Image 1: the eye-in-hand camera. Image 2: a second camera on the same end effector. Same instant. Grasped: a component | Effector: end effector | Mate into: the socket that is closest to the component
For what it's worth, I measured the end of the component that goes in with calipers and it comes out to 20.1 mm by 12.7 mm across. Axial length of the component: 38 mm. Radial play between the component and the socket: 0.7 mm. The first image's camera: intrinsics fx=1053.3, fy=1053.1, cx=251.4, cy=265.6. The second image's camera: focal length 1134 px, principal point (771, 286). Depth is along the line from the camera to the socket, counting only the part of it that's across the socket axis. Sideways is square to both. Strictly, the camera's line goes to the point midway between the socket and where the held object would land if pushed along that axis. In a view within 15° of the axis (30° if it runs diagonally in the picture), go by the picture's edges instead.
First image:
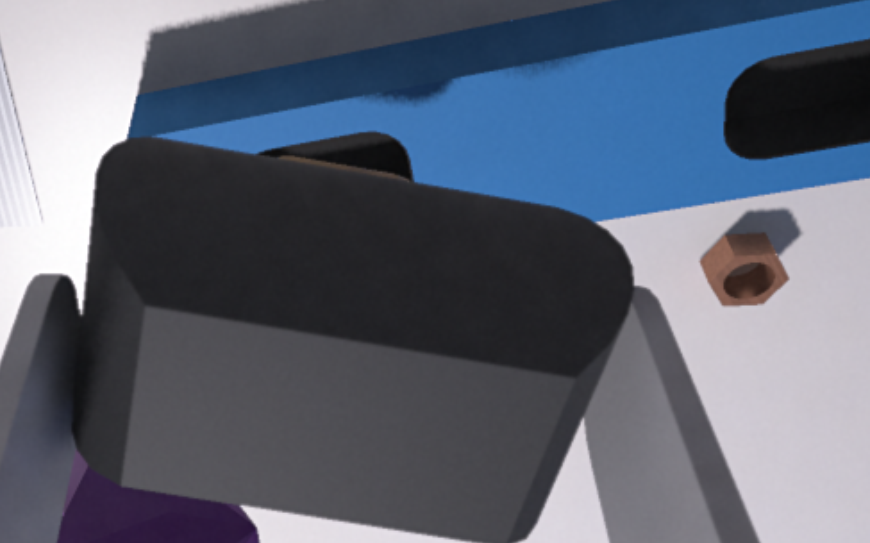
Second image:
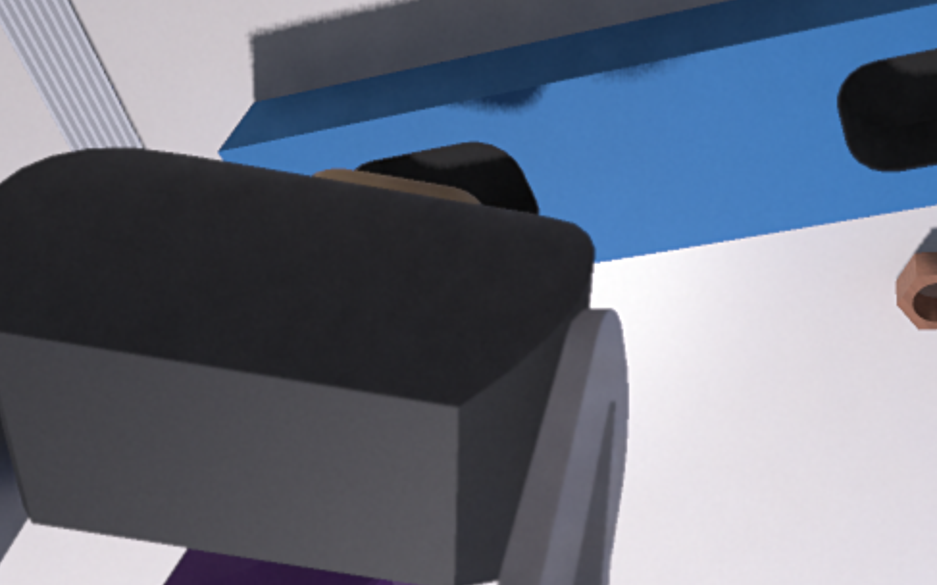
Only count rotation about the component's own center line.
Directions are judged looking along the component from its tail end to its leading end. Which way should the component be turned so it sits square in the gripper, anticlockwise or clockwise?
Anticlockwise
